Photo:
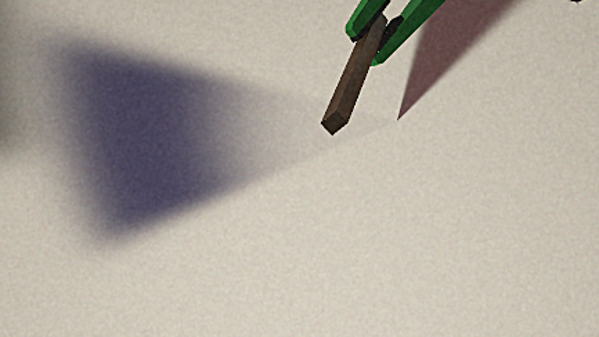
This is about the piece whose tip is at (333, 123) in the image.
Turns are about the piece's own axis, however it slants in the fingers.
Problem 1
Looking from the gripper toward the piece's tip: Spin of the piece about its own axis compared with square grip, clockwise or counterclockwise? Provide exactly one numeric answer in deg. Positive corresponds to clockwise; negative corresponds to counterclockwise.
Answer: 2
